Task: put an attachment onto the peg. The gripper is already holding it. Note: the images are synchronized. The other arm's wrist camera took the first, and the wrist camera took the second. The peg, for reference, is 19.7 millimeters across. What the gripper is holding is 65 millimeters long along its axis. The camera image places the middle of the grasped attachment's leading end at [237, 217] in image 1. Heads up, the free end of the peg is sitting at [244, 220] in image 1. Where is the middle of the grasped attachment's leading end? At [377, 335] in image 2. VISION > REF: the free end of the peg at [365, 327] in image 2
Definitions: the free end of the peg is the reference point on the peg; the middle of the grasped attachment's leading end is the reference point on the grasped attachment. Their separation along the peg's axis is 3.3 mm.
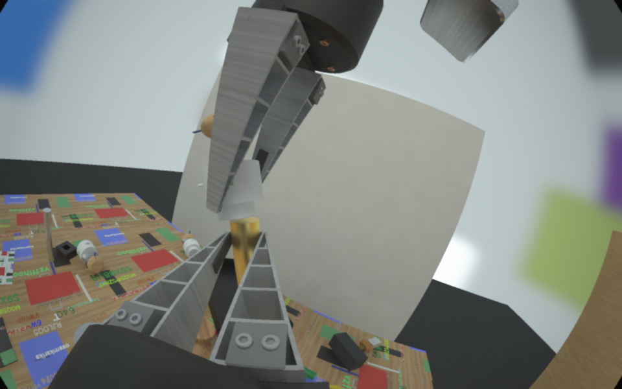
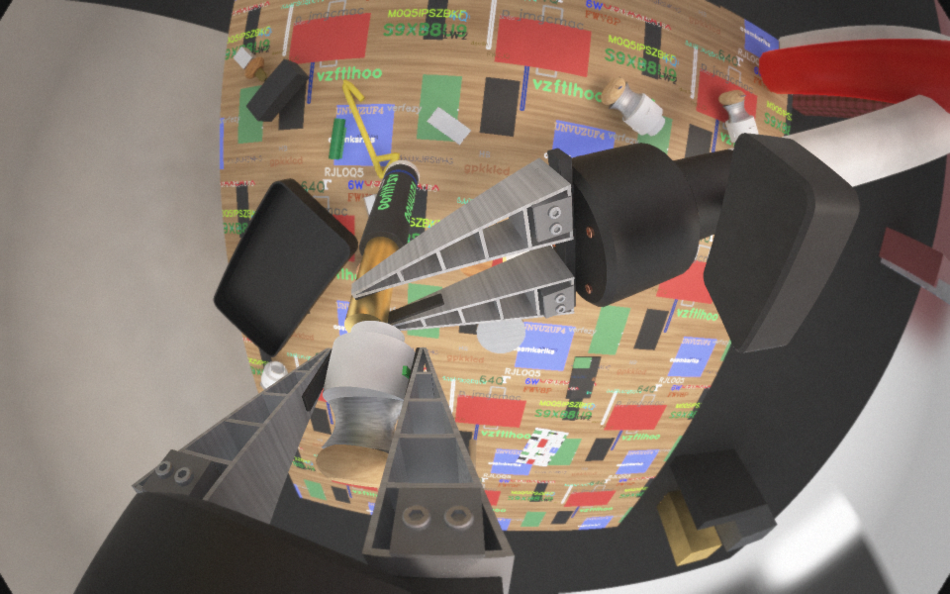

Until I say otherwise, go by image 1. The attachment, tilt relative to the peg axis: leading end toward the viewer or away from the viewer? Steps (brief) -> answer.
If it were straight, the attachment would be seen about 78° from end-on
It's seen about 84° from end-on
Its back end leans 84 - 78 = 6° away from the viewer, so its leading end points toward the viewer
Final answer: Toward

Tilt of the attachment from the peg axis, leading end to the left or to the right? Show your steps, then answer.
Leading end at [237, 217]
10 mm back along its center line: [234, 201]
If it were straight, that would be at [236, 201]
The difference has a component of 1.3 px to the left
At about 1.58 px/mm, that's 1.3 / 1.58 = 0.8 mm
Its back end leans asin(0.8 / 10) = 5° that way, so its leading end points to the right
Final answer: Right

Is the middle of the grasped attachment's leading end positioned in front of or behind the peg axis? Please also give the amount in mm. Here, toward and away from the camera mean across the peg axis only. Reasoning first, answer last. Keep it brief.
Image 1: leading end at [237, 217], peg at [244, 220]
Image 2: leading end at [377, 335], peg at [365, 327]
Let g be the gap along the axis, d the offset away from image 1's camera, and s the offset to the right in image 1
s ≈ -4.2 mm
In image 1 it looks 2.1 mm out along the axis: 0.97 g + 0.23 d = 2.1
In image 2 it looks 6.2 mm across the axis (right is positive): -0.64 d - 0.77 s = 6.2
Solving: g = 3.3 mm, d = -4.6 mm
Final answer: 4.6 mm in front

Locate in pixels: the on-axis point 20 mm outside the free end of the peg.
[242, 189]

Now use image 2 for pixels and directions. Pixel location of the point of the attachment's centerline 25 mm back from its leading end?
[369, 386]

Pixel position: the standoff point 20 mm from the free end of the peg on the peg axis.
[358, 364]

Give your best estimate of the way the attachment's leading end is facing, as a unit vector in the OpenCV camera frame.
[0.00, -0.80, 0.60]

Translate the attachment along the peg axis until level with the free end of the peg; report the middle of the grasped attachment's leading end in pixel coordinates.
[378, 329]

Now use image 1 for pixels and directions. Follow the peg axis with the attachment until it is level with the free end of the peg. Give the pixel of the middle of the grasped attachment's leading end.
[237, 222]
